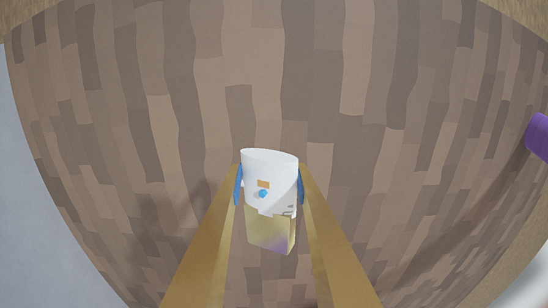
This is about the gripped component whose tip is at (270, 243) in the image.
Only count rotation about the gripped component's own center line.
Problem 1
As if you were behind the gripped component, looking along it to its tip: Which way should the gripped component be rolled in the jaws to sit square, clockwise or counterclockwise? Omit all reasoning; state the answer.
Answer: counterclockwise

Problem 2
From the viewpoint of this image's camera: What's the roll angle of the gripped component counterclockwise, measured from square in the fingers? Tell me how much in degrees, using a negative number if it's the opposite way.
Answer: -26

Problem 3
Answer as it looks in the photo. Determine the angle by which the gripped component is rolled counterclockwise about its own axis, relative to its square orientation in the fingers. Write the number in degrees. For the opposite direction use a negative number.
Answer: -26

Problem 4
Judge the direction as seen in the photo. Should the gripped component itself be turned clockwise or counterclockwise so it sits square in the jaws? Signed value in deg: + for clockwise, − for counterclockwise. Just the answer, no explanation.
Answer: -26
